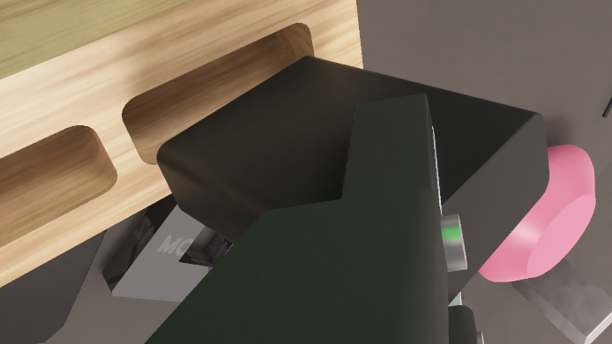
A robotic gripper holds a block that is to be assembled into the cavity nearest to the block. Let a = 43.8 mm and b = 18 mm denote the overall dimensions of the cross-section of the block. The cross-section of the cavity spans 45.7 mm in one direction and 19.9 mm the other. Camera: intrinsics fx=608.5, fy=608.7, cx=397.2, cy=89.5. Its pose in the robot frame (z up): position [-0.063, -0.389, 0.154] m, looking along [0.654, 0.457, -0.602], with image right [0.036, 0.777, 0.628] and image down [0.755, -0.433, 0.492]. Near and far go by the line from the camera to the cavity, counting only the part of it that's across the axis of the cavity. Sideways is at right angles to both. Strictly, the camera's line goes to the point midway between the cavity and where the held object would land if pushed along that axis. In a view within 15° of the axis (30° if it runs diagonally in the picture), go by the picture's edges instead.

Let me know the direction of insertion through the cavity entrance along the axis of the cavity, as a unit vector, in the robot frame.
[0.00, 0.00, -1.00]
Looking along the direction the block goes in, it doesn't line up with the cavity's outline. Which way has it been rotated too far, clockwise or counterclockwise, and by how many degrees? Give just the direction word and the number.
clockwise 2
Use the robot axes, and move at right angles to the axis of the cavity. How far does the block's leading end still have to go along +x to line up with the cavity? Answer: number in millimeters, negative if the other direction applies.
-5.3
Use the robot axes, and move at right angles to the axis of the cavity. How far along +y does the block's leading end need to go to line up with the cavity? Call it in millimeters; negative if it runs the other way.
0.1
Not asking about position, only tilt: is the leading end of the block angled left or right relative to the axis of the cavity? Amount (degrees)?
15° left
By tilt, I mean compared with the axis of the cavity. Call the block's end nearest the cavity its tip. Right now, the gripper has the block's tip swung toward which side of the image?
Left
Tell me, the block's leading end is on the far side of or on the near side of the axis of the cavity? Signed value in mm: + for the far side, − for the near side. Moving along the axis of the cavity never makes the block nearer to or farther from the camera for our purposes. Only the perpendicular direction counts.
4.9
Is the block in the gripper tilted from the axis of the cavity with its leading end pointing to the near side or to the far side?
far side
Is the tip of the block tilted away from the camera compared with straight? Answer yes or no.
yes
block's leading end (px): (252, 129)
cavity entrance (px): (229, 92)
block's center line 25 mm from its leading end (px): (326, 159)
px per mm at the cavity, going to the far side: 3.3
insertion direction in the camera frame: [-0.63, -0.49, 0.60]
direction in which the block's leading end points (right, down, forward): [-0.74, -0.20, 0.65]
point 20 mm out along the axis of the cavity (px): (273, 139)
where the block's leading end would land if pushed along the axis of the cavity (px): (234, 109)
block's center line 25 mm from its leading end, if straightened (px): (313, 195)
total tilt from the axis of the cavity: 18°
